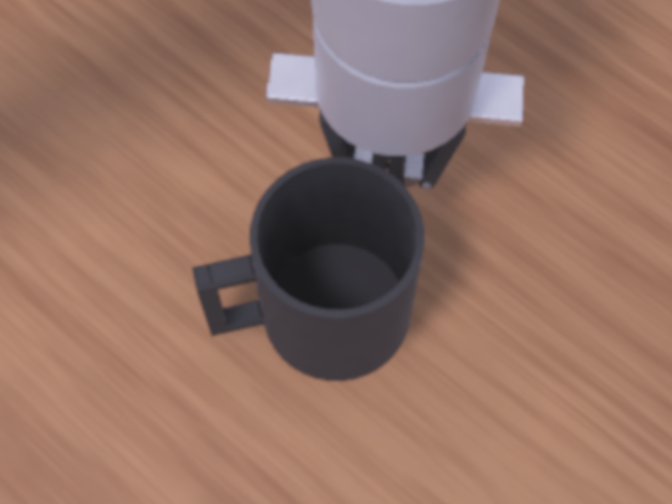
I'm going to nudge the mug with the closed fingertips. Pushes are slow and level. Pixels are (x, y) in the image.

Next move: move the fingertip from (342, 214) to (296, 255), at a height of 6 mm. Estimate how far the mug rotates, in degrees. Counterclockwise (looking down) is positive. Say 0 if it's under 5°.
17
